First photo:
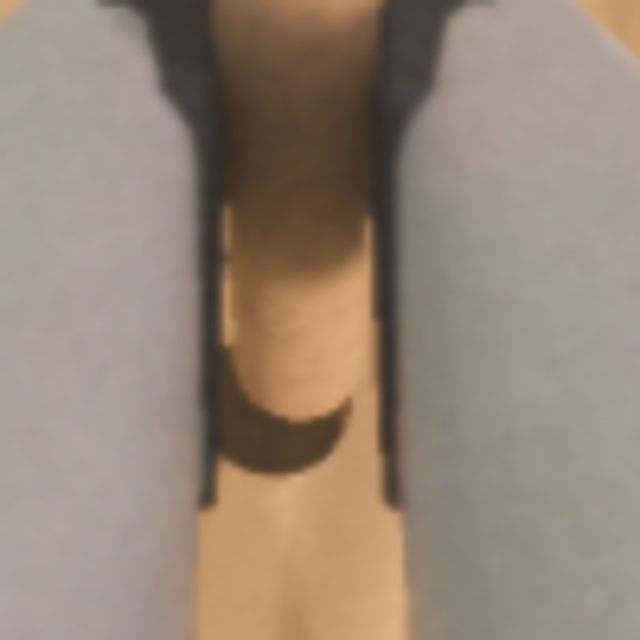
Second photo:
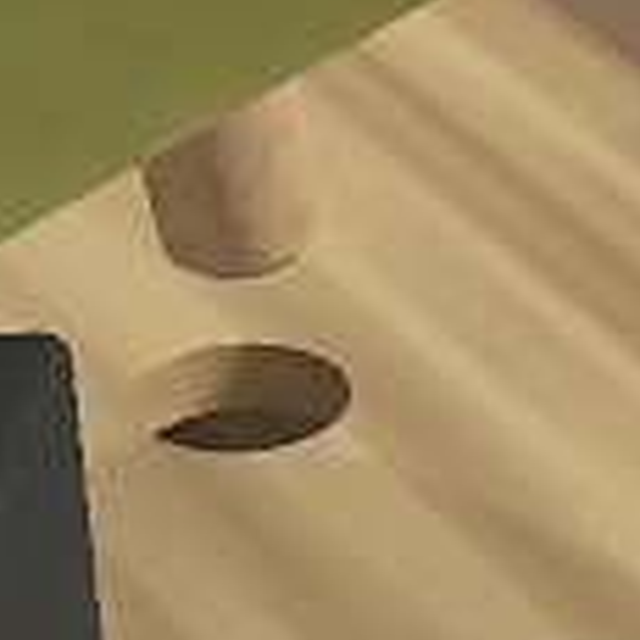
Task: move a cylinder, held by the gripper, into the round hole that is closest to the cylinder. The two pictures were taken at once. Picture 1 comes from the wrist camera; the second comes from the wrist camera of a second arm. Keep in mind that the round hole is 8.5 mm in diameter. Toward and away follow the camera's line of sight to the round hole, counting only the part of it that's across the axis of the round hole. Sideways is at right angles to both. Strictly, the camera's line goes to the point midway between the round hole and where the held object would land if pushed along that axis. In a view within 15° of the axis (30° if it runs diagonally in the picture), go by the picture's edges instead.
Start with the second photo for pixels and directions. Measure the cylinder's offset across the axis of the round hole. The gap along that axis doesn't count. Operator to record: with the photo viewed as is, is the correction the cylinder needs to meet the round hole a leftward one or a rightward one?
Leftward
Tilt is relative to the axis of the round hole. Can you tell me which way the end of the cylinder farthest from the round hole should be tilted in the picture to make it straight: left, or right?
Right
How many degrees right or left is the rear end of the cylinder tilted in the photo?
9° left.
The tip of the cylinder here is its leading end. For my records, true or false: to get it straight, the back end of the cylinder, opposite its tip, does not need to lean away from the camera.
False
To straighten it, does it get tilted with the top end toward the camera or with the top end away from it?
Top away
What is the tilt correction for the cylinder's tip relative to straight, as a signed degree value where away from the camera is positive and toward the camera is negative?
-6°
